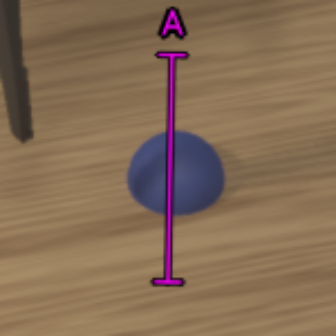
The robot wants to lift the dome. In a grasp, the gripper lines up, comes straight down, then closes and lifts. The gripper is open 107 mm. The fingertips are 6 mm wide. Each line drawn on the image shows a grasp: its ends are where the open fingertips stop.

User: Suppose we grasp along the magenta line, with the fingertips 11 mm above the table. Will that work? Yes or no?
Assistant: No
